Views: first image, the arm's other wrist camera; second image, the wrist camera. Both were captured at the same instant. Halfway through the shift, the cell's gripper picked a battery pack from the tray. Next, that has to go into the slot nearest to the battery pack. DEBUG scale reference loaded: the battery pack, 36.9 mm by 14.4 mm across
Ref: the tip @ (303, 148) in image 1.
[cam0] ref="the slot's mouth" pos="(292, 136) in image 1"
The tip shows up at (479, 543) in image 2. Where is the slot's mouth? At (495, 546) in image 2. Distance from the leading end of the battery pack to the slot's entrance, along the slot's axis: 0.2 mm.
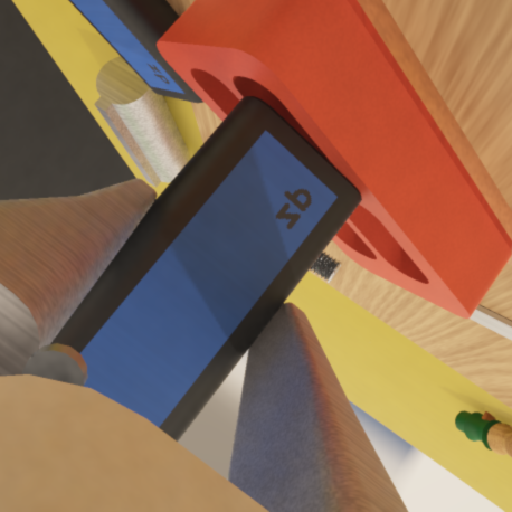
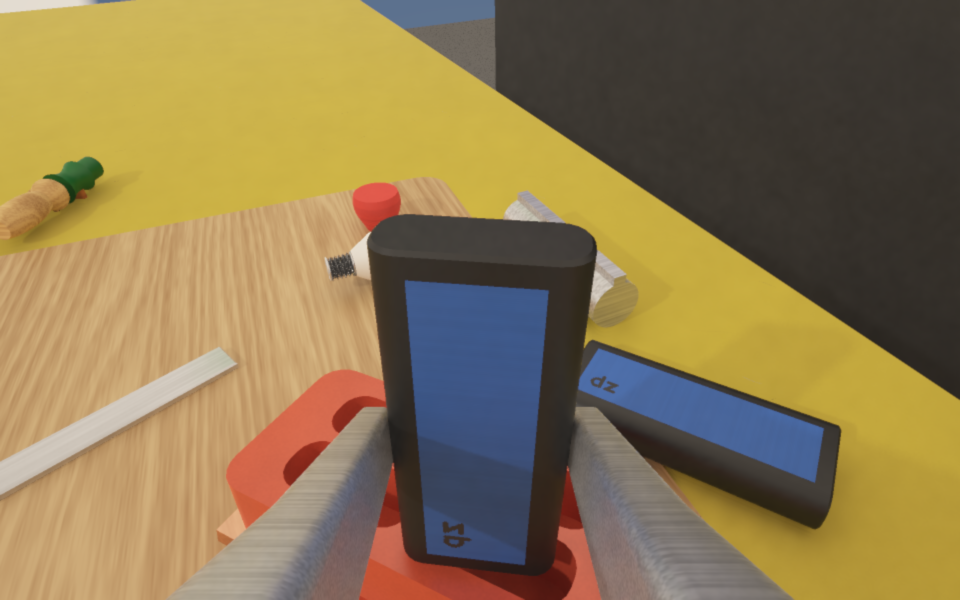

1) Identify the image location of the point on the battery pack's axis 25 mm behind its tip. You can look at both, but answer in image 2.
(479, 476)

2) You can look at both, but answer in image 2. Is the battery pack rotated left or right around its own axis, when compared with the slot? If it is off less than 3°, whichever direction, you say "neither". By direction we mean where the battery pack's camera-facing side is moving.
Right

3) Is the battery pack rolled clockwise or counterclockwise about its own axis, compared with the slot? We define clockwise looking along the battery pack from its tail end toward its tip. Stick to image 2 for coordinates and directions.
Counterclockwise

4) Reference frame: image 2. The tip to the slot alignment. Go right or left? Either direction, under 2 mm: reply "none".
Right

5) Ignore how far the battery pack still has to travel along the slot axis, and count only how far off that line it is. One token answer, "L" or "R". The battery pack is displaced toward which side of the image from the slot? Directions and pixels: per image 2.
L

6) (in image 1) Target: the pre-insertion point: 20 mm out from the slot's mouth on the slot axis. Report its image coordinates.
(239, 203)

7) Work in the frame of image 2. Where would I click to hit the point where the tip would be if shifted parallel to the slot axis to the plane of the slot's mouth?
(479, 543)

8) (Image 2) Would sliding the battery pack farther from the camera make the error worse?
Yes

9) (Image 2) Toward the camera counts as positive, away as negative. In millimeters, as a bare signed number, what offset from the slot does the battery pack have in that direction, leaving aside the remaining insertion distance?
-0.7

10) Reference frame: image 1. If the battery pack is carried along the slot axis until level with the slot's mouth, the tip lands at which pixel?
(304, 147)

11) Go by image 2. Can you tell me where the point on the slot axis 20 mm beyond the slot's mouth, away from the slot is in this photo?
(496, 494)

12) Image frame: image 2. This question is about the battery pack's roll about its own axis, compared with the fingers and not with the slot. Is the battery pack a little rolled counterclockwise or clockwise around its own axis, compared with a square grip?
Clockwise

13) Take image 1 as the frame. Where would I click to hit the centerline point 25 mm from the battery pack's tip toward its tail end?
(236, 231)

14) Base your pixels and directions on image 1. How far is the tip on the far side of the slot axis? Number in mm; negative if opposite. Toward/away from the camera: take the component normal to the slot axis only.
1.3

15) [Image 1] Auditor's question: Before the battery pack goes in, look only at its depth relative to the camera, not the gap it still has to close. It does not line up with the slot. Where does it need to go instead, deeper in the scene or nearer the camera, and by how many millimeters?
Nearer the camera, 1.3 mm
